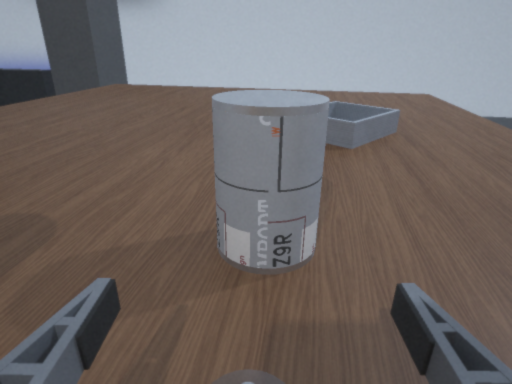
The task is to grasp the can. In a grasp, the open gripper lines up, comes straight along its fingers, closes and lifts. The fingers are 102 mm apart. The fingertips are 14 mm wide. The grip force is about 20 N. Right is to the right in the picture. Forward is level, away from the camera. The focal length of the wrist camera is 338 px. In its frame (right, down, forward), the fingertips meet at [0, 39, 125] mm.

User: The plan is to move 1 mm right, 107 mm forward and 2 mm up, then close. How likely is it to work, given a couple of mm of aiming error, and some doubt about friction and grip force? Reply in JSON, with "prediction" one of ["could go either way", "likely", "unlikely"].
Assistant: {"prediction": "could go either way"}

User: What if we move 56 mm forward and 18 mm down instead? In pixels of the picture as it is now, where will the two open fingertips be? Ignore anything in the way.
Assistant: [161, 250] and [348, 253]

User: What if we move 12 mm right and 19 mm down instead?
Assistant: [156, 331] and [415, 336]
